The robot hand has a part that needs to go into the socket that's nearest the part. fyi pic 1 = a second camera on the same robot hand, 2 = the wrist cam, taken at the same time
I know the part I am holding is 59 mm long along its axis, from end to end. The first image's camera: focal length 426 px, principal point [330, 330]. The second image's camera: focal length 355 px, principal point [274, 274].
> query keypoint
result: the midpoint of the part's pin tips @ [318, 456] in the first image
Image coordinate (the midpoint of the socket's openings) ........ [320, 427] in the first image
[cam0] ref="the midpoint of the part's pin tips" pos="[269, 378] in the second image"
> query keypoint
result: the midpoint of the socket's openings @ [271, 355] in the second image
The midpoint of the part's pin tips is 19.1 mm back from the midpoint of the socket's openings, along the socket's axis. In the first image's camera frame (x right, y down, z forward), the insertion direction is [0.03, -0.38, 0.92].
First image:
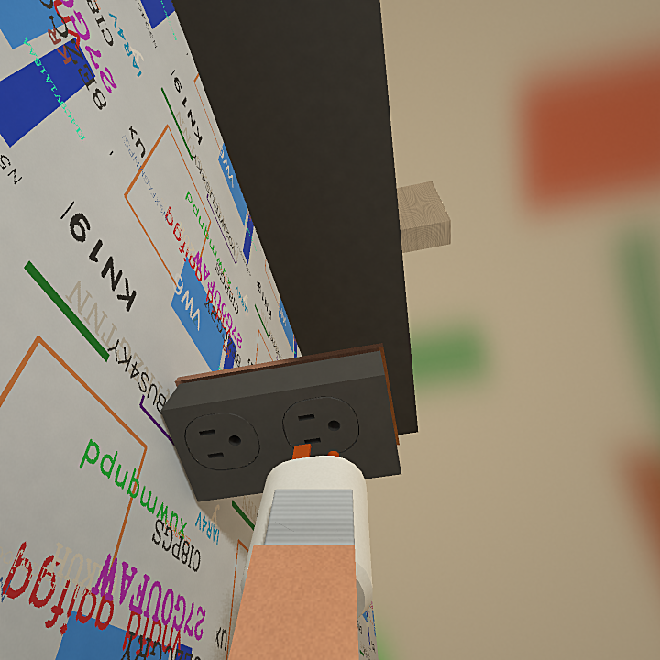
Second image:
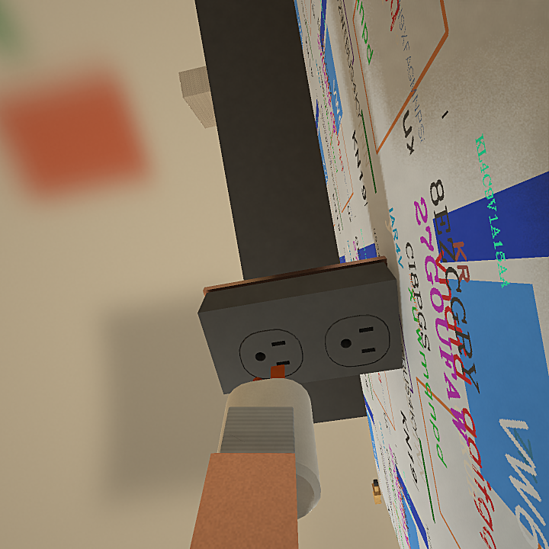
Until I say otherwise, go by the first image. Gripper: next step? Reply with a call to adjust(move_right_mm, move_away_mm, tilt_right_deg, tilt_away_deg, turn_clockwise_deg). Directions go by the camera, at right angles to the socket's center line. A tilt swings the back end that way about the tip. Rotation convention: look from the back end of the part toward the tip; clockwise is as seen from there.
adjust(-0.1, -0.2, 0, 0, 0)
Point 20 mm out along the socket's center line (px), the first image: [318, 457]
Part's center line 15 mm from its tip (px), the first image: [316, 483]
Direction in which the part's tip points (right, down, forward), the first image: [0.04, -0.38, 0.92]
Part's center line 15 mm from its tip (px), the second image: [269, 401]
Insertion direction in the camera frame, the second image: [0.02, -0.39, 0.92]
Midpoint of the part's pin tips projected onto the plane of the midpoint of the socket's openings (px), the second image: [271, 354]
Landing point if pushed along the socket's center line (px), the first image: [321, 428]
